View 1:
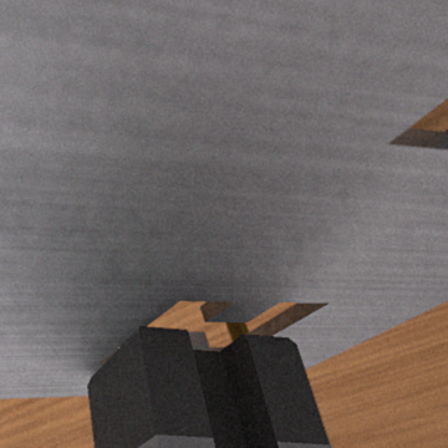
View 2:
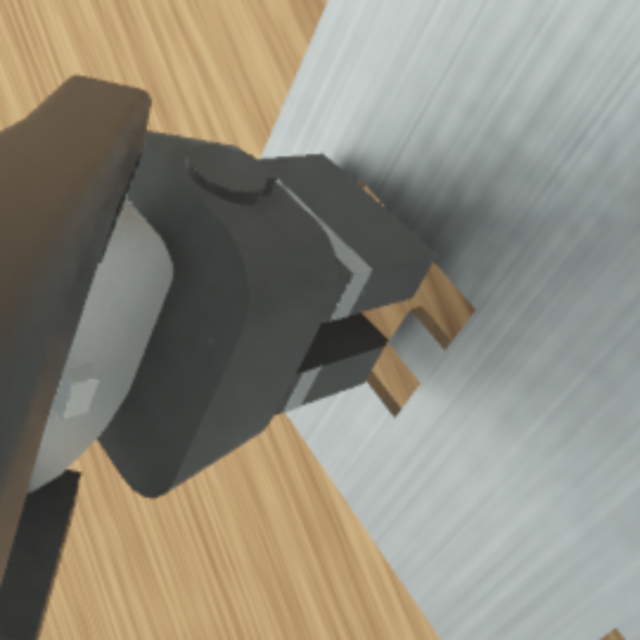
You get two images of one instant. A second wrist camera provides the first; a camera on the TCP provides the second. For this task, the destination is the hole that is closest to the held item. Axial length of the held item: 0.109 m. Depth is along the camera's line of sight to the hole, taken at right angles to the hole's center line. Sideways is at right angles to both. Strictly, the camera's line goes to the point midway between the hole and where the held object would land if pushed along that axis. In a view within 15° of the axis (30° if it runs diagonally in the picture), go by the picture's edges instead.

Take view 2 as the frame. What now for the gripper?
Swing the held item's back end 3° toward the bottom of the picture and 6° away from the viewer, pivoting on its leading end. Twist it 7° clockwise, as seen from its back end. Shift the held item 7.6 mm toward the bottom of the picture and 2.2 mm toward the viewer. Then push it straight in.
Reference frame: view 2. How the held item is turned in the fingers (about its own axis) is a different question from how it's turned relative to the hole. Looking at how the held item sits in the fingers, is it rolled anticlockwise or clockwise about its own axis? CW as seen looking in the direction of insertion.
Clockwise
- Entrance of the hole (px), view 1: (207, 334)
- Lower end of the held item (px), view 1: (182, 358)
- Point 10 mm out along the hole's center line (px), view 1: (225, 387)
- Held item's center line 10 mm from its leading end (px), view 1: (193, 411)
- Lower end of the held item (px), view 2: (348, 266)
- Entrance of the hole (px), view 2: (377, 299)
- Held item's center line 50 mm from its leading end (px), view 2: (128, 313)
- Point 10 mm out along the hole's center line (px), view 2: (338, 313)
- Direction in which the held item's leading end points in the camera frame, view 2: [0.73, -0.08, 0.67]
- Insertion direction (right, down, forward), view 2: [0.78, -0.17, 0.60]
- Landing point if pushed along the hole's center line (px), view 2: (356, 264)
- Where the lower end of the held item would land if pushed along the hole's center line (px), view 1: (179, 348)
